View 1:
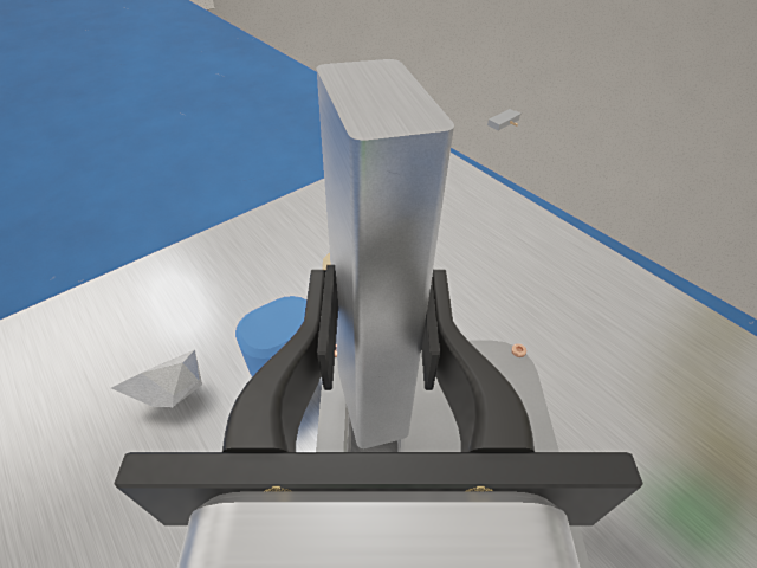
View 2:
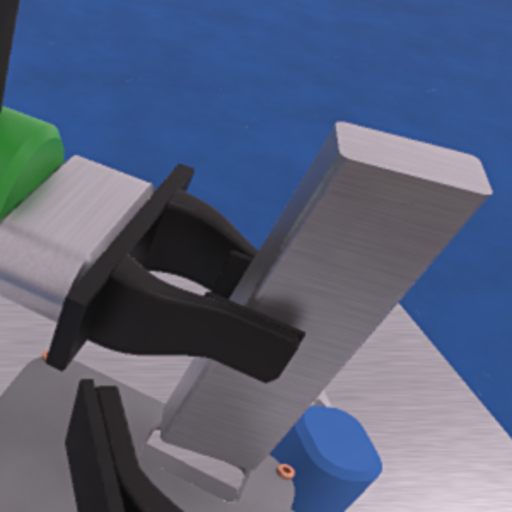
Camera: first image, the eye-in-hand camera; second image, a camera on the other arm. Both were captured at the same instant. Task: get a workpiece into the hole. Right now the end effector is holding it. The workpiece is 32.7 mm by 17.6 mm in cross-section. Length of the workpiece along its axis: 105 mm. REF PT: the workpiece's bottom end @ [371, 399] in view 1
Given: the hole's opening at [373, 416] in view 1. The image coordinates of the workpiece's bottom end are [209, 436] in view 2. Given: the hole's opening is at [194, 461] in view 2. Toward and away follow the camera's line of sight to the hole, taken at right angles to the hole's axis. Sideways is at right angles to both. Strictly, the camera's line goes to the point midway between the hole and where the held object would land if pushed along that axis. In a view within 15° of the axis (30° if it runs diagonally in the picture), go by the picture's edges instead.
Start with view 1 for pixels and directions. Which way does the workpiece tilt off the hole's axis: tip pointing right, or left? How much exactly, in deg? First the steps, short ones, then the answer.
Tip at [371, 399]
50 mm back along its center line: [374, 300]
If it were straight, that would be at [369, 307]
The difference has a component of 4.4 px right
At about 3.78 px/mm, that's 4.4 / 3.78 = 1.2 mm
Its back end leans asin(1.2 / 50) = 1° that way, so its tip points left
Final answer: 1° left
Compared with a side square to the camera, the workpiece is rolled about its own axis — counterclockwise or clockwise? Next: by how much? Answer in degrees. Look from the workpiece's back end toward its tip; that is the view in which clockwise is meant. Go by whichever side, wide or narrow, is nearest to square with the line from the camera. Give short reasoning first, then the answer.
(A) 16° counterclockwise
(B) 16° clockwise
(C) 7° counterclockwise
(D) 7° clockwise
Across its tip, its midline runs from [346, 405] to [396, 393]
Square to the camera, that would run from [346, 399] to [397, 400]
So it's rolled about 16° counterclockwise
Final answer: A
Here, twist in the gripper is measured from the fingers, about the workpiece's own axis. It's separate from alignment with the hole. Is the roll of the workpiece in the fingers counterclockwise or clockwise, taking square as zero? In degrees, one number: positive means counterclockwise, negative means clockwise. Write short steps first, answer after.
Across its tip, its midline runs from [346, 405] to [396, 393]
Square in the fingers, that would run from [346, 399] to [397, 400]
So it's rolled about 16° counterclockwise
Final answer: 16
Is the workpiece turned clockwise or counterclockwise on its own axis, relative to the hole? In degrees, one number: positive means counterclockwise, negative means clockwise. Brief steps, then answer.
Across its tip, its midline runs from [346, 405] to [396, 393]
Matched to the hole, that would run from [346, 399] to [397, 400]
So it's rolled about 16° counterclockwise
Final answer: 16
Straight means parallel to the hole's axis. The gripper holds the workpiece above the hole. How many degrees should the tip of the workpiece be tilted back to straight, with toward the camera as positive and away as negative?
-3°
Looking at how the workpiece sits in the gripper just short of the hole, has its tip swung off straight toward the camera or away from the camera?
Its tip has swung 3° toward the camera.
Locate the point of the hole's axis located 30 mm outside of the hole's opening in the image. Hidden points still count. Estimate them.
[373, 372]
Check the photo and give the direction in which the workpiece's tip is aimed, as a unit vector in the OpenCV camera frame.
[-0.02, 0.71, 0.71]
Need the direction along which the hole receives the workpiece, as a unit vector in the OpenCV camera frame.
[0.00, 0.67, 0.74]
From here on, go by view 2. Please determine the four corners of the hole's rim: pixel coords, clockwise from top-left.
[158, 422], [249, 467], [234, 503], [139, 454]
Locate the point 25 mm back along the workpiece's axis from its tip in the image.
[243, 388]
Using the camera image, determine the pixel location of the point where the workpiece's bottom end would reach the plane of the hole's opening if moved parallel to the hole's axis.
[194, 459]
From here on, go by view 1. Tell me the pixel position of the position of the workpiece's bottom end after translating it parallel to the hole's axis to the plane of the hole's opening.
[372, 416]
